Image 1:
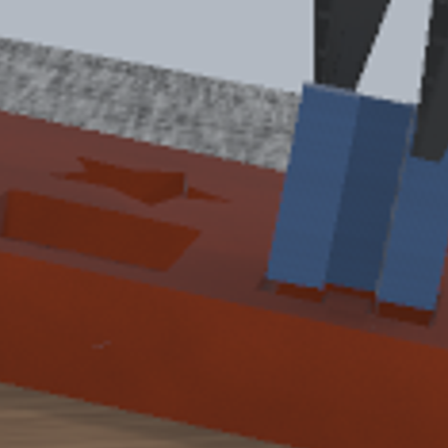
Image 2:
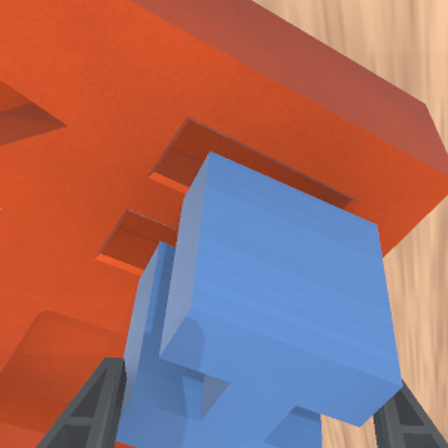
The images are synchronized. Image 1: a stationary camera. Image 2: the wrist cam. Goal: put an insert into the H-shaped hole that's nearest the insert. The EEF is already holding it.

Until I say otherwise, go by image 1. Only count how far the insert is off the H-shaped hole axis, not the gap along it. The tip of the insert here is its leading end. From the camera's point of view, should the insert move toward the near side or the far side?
Toward the far side.

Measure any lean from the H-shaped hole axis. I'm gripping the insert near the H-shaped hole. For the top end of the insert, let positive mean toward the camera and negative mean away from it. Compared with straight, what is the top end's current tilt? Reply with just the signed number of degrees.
-7

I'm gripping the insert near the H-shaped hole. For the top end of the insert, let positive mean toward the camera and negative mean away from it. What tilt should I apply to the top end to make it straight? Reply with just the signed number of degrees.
7

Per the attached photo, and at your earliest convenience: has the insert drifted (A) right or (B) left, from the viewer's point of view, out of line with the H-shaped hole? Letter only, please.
B
